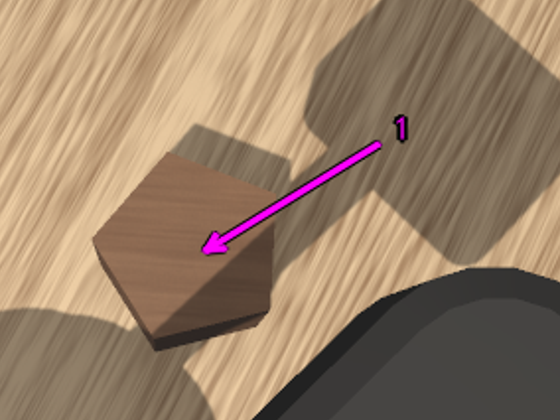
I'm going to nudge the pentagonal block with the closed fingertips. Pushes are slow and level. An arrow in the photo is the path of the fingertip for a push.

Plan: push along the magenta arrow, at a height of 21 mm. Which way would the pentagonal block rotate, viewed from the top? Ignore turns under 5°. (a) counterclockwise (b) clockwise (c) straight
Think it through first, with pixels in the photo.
The push goes from (377, 144) to (206, 250).
In the photo, it goes mostly left.
The center of mass is at (189, 259).
The push's line passes through the center of mass.
Pushing left, through the center of mass, slides it with almost no turn.
Answer: c
